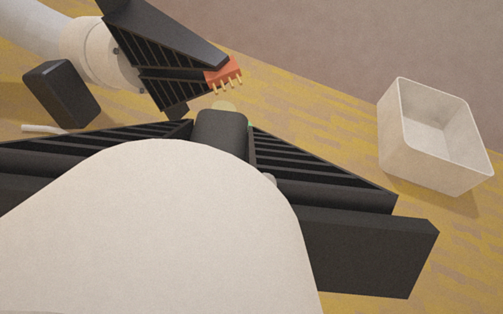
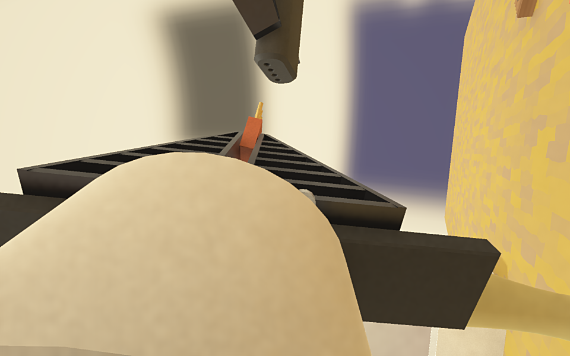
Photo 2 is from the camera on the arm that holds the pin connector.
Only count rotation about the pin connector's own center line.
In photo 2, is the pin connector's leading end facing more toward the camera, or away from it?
Away
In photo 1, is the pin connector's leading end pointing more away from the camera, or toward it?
Toward
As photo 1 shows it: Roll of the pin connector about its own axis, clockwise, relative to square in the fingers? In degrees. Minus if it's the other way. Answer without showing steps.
-1
